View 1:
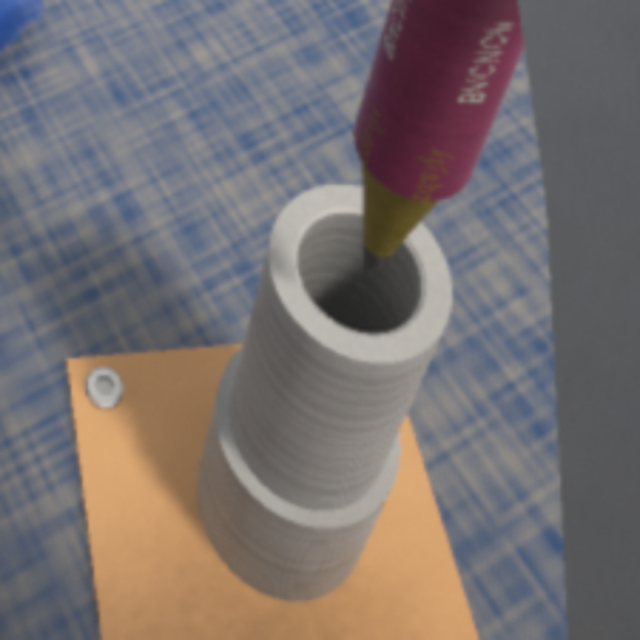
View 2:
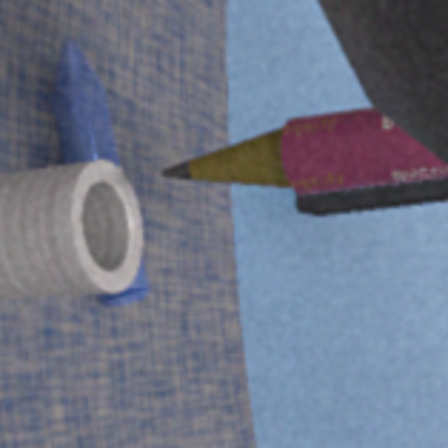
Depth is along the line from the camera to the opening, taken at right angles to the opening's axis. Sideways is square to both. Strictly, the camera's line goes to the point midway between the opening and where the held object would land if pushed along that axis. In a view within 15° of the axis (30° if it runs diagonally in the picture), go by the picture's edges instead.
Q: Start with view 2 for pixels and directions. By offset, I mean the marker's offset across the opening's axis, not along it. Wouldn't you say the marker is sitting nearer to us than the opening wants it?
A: Yes
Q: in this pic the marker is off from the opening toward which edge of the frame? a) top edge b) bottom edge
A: a
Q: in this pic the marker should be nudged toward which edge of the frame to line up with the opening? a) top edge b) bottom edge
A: b
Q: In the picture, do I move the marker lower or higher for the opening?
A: Move it lower in the picture.
